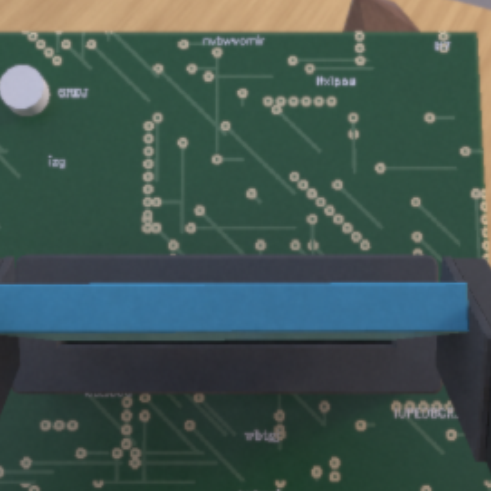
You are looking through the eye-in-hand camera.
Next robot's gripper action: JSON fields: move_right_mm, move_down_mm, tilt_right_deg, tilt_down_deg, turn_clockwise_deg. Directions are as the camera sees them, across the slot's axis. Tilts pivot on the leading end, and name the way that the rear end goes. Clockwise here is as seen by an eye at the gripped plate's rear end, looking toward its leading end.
{"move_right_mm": 0.0, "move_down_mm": 0.0, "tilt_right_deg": 0, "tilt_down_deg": 0, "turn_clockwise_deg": 0}
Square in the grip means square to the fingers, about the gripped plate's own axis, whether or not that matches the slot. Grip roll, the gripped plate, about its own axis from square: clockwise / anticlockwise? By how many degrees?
0°
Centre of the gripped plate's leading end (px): (226, 323)
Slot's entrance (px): (226, 323)
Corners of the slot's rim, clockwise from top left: (61, 302), (391, 302), (393, 344), (59, 344)
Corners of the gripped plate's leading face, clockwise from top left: (61, 306), (392, 305), (393, 339), (60, 340)
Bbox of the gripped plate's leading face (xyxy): [60, 305, 393, 340]
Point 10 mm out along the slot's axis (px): (226, 320)
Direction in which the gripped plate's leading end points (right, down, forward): [0.00, 0.20, 0.98]
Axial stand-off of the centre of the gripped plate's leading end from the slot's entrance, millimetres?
Hard to tell when looking along the axis: probably 0 to 11 mm. A side view would help.
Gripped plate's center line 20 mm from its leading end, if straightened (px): (227, 316)
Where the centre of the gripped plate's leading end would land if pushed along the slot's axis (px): (226, 323)
